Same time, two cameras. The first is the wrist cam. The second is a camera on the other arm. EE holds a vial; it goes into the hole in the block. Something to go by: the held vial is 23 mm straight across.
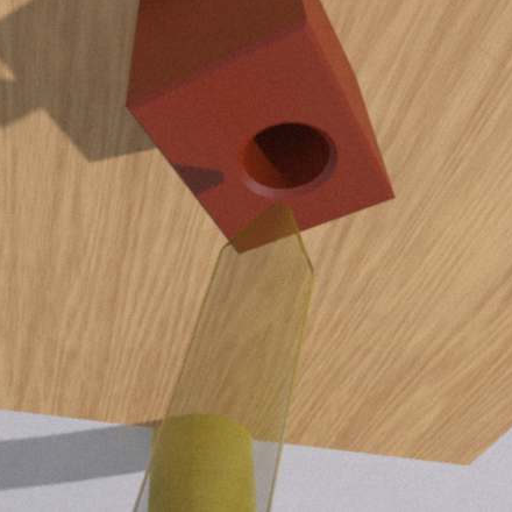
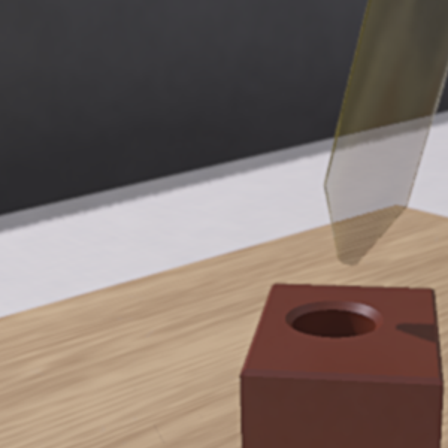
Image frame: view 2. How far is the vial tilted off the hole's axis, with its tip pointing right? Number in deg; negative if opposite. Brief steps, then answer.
Tip at (347, 260)
50 mm back along its center line: (393, 89)
If it were straight, that would be at (350, 78)
The difference has a component of 43.2 px right
At about 3.95 px/mm, that's 43.2 / 3.95 = 10.9 mm
Its rear end leans asin(10.9 / 50) = 13° that way, so its tip points left
Answer: -13
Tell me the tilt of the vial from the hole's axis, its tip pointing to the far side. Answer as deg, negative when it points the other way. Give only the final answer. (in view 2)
9
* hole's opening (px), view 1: (286, 162)
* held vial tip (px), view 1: (280, 211)
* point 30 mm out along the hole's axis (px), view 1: (299, 242)
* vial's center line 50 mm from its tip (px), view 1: (237, 374)
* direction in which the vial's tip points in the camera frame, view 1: [0.30, -0.65, 0.70]
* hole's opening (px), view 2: (333, 318)
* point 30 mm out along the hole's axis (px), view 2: (334, 216)
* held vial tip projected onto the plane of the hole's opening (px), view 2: (346, 319)
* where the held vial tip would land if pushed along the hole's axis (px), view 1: (274, 167)
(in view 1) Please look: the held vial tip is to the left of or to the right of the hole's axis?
left
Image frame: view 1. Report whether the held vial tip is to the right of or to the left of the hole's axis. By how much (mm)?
left, 3.5 mm
